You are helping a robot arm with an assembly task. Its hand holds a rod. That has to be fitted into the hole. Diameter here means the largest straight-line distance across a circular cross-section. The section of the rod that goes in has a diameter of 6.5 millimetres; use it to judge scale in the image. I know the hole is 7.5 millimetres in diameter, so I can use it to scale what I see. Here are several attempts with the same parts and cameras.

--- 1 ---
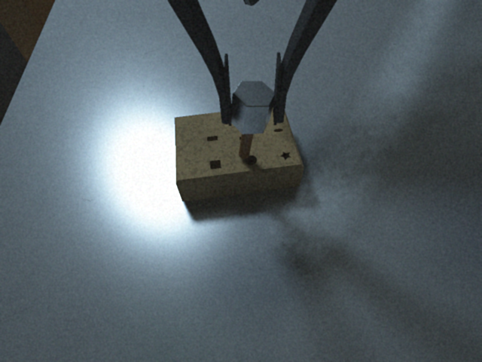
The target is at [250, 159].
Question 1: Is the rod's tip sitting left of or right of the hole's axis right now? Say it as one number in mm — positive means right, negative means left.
-4.1
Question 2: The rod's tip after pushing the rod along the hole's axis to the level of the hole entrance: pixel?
[244, 157]
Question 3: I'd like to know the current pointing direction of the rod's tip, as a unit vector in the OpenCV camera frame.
[-0.10, 0.57, 0.82]

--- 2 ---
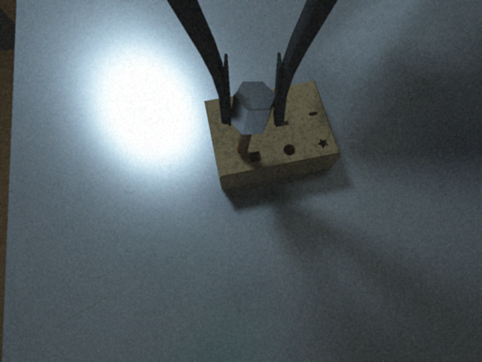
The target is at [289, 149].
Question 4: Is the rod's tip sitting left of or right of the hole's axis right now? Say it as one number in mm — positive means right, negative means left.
-28.1
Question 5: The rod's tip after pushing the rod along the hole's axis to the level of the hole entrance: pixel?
[242, 152]
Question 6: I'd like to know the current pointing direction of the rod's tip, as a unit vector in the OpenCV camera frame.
[-0.14, 0.49, 0.86]

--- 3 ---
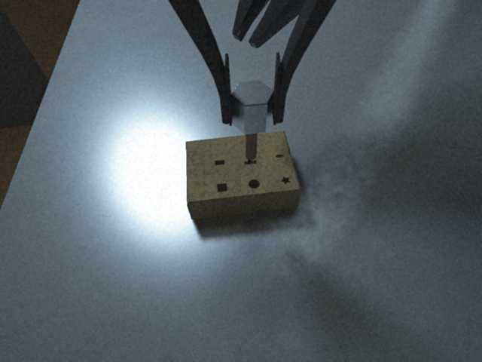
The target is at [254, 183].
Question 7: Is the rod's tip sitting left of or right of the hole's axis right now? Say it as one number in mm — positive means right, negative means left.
-2.0
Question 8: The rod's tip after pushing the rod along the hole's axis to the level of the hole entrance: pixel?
[251, 181]
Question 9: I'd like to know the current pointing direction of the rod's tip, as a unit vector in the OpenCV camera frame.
[0.01, 0.60, 0.80]

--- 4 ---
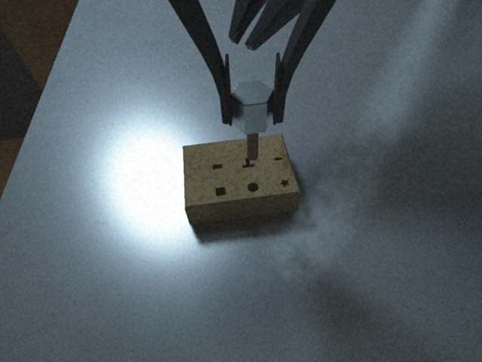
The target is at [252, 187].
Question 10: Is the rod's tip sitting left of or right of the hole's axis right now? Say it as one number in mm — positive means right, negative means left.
-0.2
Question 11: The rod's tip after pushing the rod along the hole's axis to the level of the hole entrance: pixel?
[252, 182]
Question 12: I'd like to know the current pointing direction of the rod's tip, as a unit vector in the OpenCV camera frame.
[0.03, 0.61, 0.79]

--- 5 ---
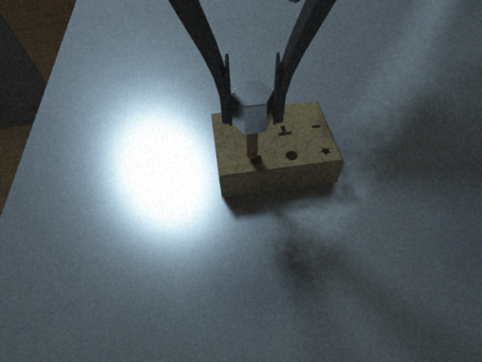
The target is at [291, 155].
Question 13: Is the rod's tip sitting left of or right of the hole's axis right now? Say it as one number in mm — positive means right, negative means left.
-23.5
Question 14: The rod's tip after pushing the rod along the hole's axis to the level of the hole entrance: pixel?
[252, 158]
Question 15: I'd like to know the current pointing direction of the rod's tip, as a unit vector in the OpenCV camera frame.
[0.03, 0.58, 0.82]

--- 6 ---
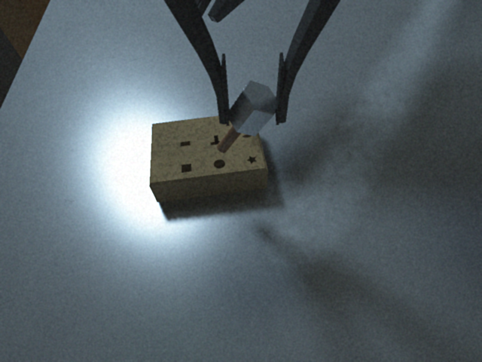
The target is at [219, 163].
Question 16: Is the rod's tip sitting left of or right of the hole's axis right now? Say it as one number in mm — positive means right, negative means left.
2.9
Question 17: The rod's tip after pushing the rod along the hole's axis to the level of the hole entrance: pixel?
[224, 167]
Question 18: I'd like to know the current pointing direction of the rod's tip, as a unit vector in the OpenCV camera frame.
[-0.47, 0.45, 0.76]

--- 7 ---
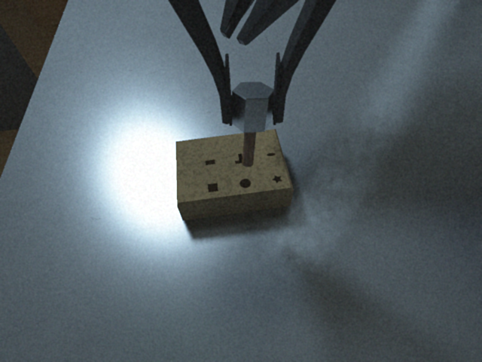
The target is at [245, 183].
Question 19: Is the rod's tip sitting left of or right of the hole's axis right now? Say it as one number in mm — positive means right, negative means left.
1.7
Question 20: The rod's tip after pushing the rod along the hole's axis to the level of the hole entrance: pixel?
[248, 187]
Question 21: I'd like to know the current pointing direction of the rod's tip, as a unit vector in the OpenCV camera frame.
[-0.05, 0.74, 0.67]

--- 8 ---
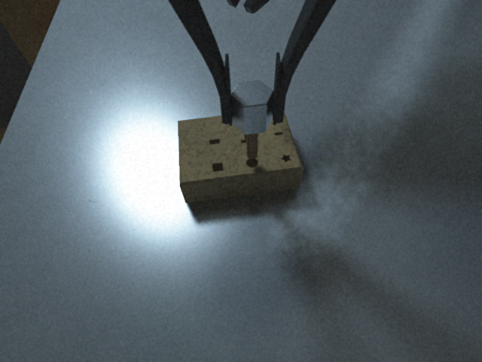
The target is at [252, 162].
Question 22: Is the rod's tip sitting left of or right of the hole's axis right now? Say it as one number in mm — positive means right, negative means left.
0.0
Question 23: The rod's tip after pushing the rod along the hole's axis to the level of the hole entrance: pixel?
[252, 162]
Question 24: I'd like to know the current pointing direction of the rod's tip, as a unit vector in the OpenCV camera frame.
[0.03, 0.58, 0.82]
